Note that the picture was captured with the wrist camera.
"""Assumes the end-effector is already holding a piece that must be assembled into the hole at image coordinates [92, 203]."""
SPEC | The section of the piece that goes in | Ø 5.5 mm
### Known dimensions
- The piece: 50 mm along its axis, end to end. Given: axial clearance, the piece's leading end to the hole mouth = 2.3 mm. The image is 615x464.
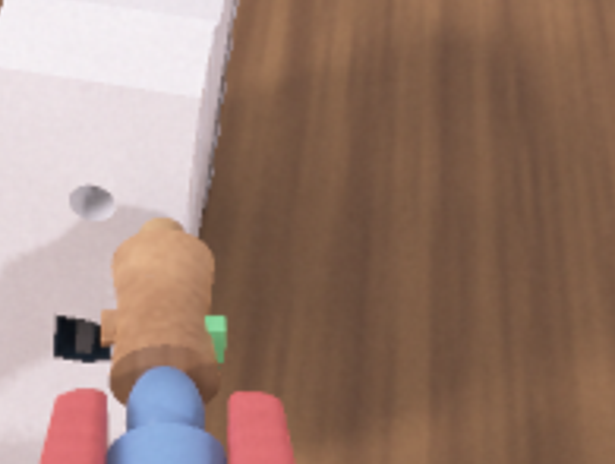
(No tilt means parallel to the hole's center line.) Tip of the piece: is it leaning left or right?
Left.
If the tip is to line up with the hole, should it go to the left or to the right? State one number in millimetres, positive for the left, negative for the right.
+8.9
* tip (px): (162, 232)
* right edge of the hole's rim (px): (115, 208)
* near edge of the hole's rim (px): (95, 186)
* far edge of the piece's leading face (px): (157, 249)
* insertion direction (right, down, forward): [0.15, -0.66, 0.73]
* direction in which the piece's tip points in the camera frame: [0.00, -0.68, 0.73]
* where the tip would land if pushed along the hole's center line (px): (164, 219)
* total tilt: 9 degrees
